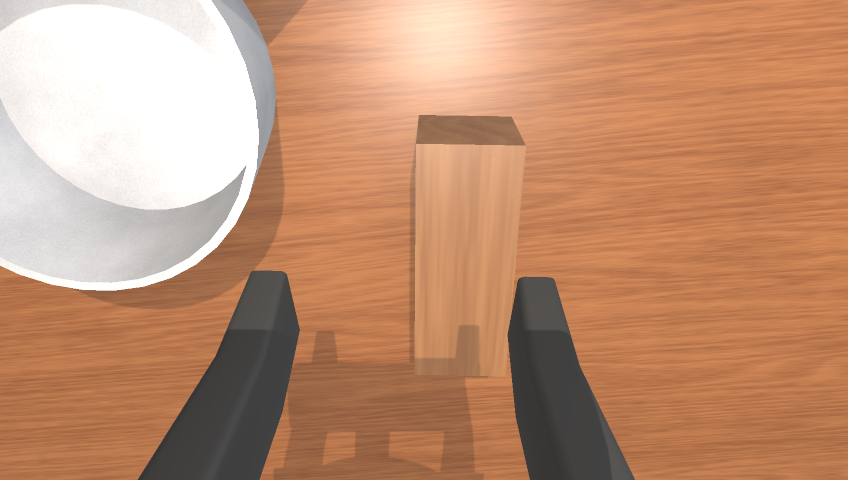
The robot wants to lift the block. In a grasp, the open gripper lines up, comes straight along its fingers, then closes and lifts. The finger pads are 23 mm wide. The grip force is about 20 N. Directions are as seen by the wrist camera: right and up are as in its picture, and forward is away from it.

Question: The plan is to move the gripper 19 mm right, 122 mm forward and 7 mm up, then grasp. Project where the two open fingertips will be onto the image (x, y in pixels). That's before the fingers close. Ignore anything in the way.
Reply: (400, 256) and (515, 259)

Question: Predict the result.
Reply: It's held firmly, and lifts cleanly.

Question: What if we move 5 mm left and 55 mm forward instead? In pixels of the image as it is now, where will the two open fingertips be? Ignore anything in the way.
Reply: (316, 285) and (472, 289)
